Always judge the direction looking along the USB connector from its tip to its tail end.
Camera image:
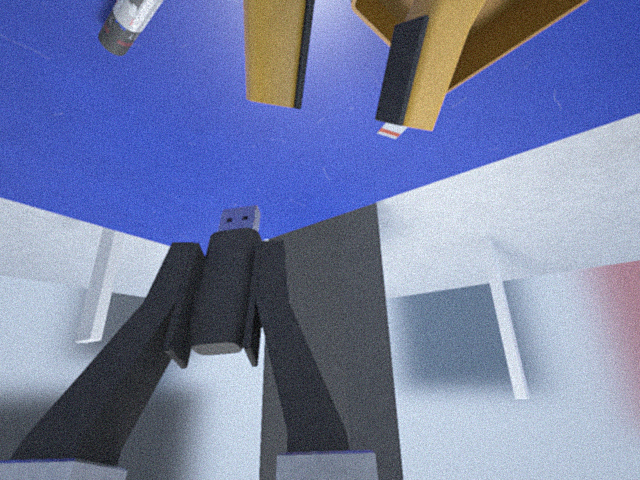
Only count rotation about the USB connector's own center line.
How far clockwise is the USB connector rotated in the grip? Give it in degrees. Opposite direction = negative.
10
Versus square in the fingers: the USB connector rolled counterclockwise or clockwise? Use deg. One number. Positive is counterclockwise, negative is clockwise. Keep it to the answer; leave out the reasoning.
-10
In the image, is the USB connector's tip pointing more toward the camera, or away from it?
away
